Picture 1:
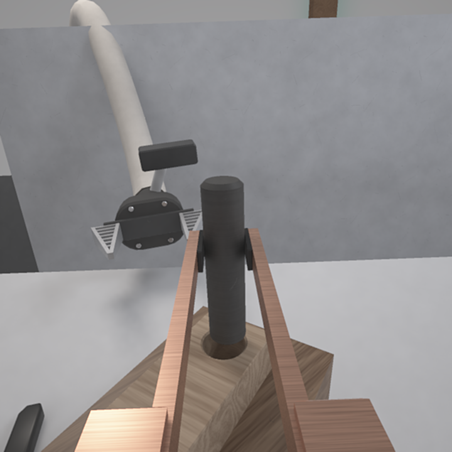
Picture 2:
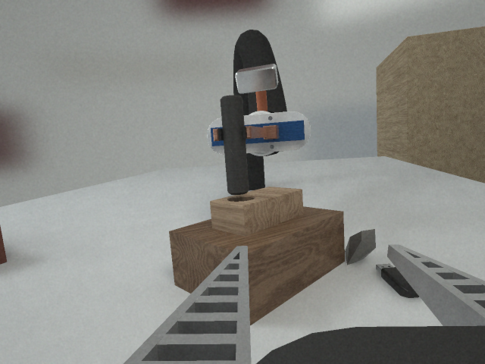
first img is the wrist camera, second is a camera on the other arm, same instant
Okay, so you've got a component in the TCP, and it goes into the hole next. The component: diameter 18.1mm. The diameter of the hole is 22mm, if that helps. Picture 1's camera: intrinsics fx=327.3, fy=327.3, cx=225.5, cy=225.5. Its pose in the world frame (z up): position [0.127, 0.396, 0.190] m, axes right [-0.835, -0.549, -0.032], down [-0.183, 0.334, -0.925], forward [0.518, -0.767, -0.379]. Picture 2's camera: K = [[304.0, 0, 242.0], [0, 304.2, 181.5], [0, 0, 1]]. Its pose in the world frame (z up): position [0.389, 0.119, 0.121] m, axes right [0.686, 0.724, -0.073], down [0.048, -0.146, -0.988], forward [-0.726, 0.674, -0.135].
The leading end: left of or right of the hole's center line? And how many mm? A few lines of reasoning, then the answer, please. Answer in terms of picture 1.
Leading end at (227, 334), hole at (224, 342)
Gap along the axis ≈ 4.5 mm
Pushed straight in, it lands at (228, 342)
Its miss has a component of 4.1 px right
Scale that way ≈ 1.98 px/mm
Offset = 4.1 / 1.98 = 2.1 mm
=> right, 2.1 mm
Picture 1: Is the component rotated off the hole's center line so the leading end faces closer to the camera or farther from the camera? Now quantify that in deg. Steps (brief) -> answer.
If it were straight, the component would be seen about 49° from end-on
It's seen about 50° from end-on
Its upper end leans 50 - 49 = 1° farther from the camera, so its leading end points closer to the camera
=> closer, 1 degree
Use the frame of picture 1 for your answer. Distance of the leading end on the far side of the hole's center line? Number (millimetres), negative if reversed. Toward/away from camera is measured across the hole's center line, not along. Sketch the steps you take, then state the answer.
Picture 1: leading end at (227, 334), hole at (224, 342)
Picture 2: leading end at (238, 193), hole at (241, 198)
Let g be the gap along the axis, d the offset away from picture 1's camera, and s the offset to the right in picture 1
s ≈ 2.1 mm
In picture 1 it looks 3.3 mm out along the axis: 0.75 g + 0.67 d - 0.01 s = 3.3
In picture 2 it looks 4.5 mm out along the axis: 0.98 g - 0.18 d + 0.04 s = 4.5
Solving: g = 4.5 mm, d = -0.1 mm
=> -0.1
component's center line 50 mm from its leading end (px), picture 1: (224, 244)
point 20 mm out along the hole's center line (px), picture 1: (222, 309)
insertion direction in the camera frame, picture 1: [0.03, 0.92, 0.38]
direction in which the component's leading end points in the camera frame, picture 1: [0.03, 0.93, 0.37]
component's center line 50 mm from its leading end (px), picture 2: (233, 133)
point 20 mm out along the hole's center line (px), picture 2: (239, 174)
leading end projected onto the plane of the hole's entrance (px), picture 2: (238, 198)
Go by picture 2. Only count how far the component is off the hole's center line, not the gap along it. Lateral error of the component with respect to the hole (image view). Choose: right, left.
Left
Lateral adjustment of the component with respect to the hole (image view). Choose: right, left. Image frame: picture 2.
Right
